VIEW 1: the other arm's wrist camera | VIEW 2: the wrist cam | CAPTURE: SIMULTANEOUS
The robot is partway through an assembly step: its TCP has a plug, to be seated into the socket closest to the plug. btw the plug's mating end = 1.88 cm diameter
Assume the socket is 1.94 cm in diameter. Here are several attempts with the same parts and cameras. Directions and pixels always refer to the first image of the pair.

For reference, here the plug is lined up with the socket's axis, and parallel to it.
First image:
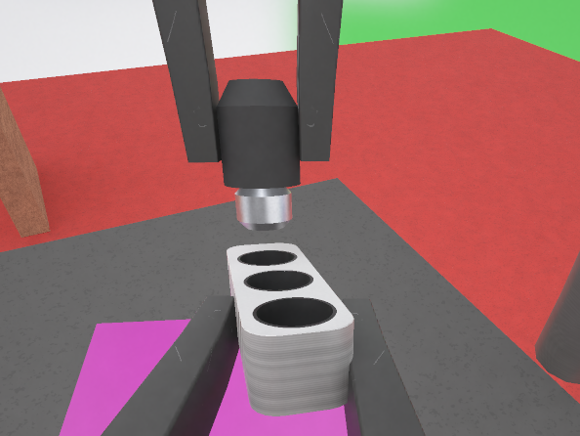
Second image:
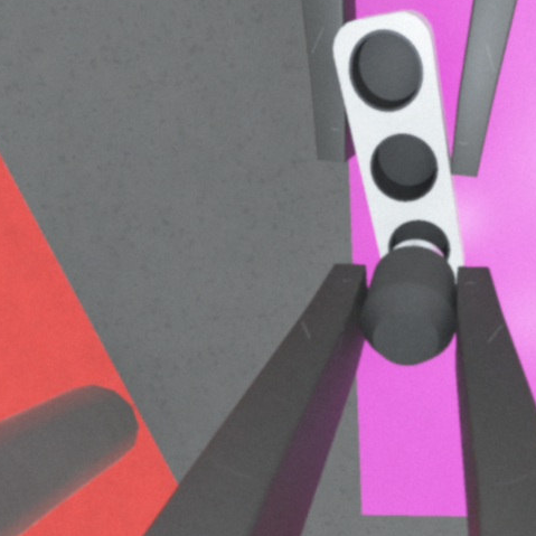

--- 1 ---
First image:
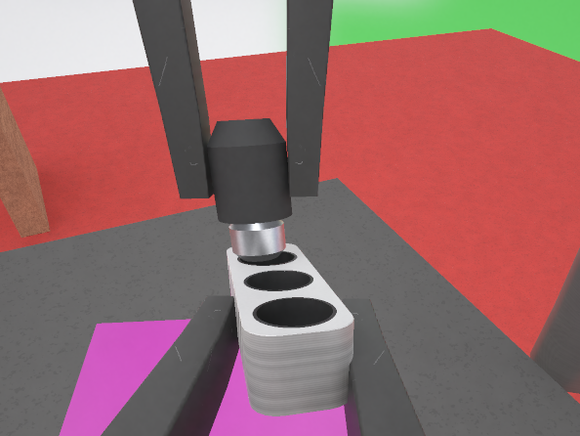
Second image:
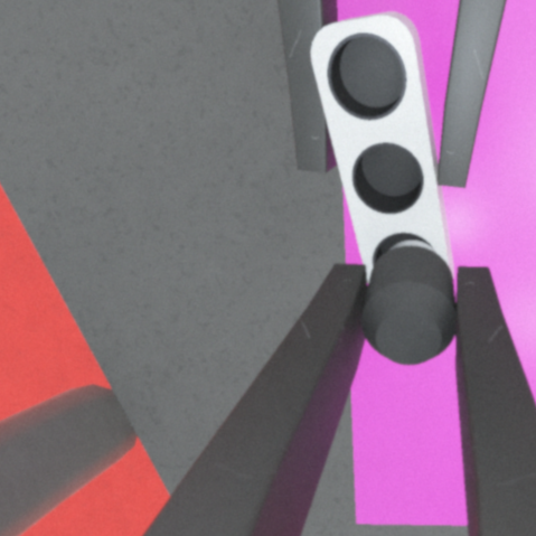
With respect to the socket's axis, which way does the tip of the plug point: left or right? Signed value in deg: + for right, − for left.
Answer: 2.9
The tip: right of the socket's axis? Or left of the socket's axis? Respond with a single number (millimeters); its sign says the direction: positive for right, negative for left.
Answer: -2
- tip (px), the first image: (260, 256)
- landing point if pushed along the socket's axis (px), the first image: (260, 257)

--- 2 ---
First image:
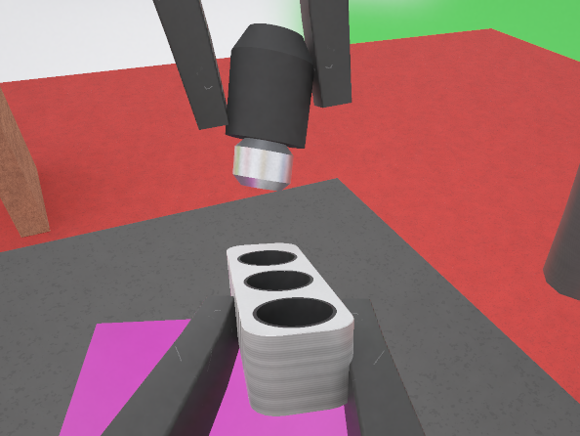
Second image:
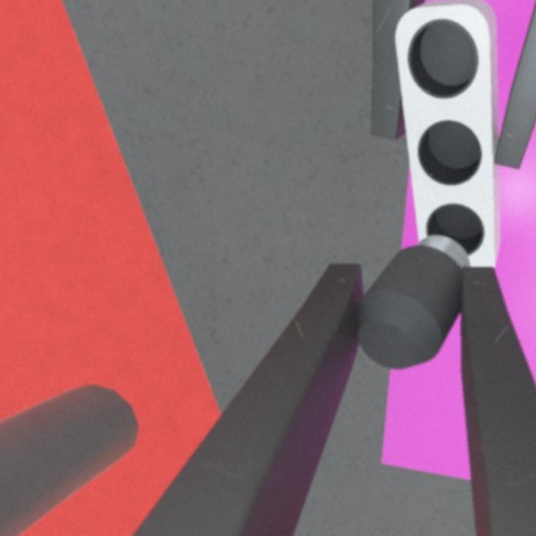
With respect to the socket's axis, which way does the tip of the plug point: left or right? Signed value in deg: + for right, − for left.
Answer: -9.8
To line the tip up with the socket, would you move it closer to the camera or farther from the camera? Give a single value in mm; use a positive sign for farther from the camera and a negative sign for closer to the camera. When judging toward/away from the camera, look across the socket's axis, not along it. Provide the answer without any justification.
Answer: 3
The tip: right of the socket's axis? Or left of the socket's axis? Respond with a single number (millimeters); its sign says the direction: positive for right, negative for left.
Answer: -1
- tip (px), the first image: (261, 187)
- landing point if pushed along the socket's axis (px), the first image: (265, 259)

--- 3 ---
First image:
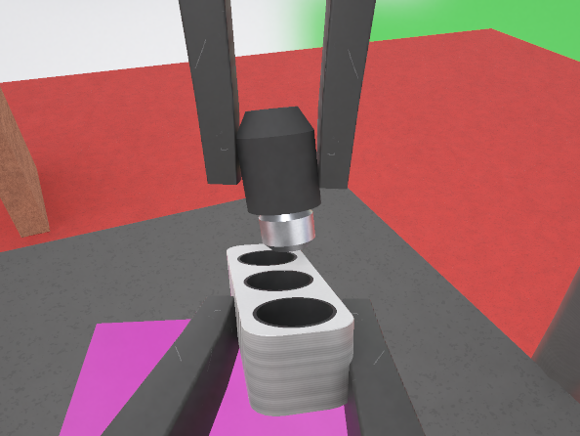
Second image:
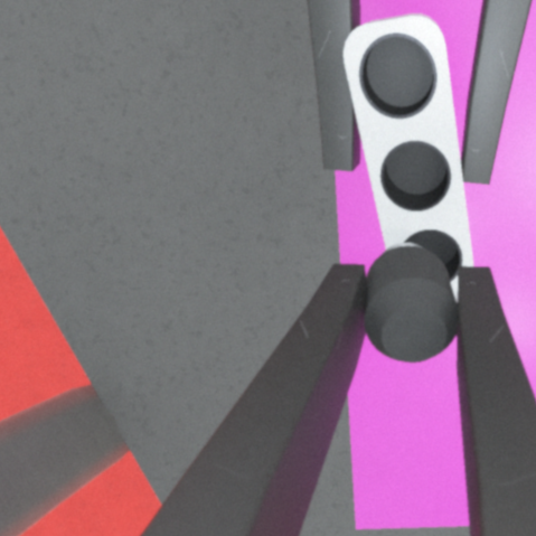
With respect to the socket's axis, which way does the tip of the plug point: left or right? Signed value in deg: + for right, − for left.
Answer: 5.1
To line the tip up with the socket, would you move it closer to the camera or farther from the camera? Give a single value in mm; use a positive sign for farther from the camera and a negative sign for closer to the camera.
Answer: -1
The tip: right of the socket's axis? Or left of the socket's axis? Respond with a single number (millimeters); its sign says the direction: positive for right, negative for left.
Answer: 8
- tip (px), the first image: (289, 246)
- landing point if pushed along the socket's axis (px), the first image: (290, 256)
